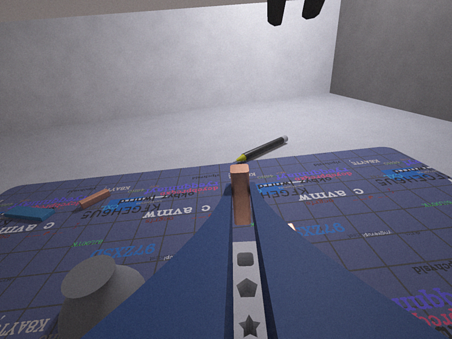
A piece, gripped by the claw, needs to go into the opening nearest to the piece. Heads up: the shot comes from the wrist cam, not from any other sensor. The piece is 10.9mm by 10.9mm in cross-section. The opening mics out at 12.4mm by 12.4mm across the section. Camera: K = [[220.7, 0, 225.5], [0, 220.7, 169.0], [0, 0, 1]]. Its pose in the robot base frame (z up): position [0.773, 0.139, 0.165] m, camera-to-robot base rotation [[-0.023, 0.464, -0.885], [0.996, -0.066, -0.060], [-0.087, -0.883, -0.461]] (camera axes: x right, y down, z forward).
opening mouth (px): (245,259)
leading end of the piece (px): (242,219)
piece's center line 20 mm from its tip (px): (241,194)
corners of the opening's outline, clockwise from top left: (236,252), (252,252), (254,265), (237,266)
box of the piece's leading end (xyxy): [234, 213, 251, 225]
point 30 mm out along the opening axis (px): (243,228)
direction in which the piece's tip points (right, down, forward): [0.08, 0.88, 0.46]
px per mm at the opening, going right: 1.3
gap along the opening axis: 38.7 mm
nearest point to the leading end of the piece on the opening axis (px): (242,218)
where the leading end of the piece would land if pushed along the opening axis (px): (245,259)
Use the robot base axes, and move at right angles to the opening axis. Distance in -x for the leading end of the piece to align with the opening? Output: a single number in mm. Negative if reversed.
0.4
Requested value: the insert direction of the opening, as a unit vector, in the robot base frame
[0.00, 0.00, -1.00]
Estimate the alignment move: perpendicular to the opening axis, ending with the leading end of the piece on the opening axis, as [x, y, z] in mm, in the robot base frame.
[-0.4, 0.0, 0.0]
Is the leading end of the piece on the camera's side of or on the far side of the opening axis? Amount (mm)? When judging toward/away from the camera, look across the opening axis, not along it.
camera's side, 0.4 mm
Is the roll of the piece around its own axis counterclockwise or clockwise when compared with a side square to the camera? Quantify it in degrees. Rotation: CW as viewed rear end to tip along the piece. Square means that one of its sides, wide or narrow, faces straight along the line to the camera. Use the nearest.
counterclockwise, 0.1°
